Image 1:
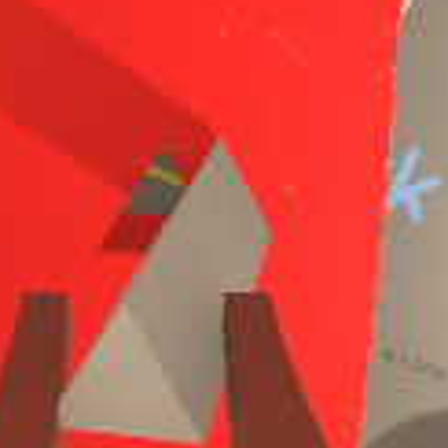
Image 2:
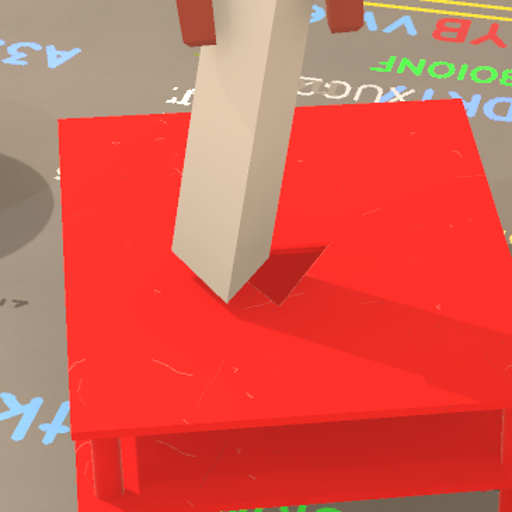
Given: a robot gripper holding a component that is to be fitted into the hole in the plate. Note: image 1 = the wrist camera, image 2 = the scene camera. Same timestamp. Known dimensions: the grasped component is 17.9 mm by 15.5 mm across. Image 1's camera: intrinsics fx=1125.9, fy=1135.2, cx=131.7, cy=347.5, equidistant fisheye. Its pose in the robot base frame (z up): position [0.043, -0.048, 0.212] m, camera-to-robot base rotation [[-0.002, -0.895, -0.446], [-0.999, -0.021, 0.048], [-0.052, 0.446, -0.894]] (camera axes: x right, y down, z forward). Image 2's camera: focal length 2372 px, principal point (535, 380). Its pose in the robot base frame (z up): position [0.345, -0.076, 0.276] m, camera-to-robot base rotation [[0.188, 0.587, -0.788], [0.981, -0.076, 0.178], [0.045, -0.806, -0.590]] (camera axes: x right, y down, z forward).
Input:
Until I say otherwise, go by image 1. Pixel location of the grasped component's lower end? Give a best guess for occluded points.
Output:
(218, 198)
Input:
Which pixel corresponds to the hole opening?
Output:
(160, 218)
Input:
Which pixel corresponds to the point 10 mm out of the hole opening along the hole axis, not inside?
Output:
(159, 239)
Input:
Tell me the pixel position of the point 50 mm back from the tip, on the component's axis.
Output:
(161, 313)
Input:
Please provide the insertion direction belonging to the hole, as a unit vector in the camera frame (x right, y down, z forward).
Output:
[0.05, -0.45, 0.89]
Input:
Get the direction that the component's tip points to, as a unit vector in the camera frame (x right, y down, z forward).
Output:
[0.21, -0.41, 0.89]
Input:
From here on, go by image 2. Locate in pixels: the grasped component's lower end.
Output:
(222, 270)
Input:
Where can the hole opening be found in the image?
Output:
(272, 265)
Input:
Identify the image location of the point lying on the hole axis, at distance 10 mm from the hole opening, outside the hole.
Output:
(271, 219)
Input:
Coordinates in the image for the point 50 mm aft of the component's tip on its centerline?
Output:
(261, 29)
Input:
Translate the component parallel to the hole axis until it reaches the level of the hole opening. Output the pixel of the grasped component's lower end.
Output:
(223, 283)
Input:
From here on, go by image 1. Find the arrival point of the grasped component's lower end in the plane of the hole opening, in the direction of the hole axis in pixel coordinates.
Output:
(217, 192)
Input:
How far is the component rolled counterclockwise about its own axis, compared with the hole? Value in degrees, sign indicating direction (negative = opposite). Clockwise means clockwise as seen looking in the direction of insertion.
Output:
0
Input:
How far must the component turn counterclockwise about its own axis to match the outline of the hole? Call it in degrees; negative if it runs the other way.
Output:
0
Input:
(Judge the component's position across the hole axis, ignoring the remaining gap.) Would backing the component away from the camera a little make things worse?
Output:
No
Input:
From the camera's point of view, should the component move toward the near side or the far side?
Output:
Toward the far side.
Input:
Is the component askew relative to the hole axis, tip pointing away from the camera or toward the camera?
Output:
away
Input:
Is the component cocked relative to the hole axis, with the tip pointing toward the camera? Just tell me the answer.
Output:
no
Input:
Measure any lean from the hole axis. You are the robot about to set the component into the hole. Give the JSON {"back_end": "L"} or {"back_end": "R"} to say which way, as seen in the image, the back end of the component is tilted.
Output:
{"back_end": "L"}
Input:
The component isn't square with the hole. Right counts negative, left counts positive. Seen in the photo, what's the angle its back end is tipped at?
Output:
9°
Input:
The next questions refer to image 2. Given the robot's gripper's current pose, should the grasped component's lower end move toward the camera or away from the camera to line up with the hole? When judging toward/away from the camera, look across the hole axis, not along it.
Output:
away
